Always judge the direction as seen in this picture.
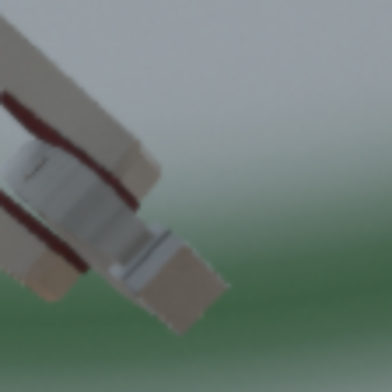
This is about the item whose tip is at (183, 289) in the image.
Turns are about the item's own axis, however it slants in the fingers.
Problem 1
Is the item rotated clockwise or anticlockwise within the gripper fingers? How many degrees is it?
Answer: 4 degrees clockwise
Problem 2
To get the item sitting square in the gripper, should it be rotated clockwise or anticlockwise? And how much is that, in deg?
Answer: 4 degrees anticlockwise
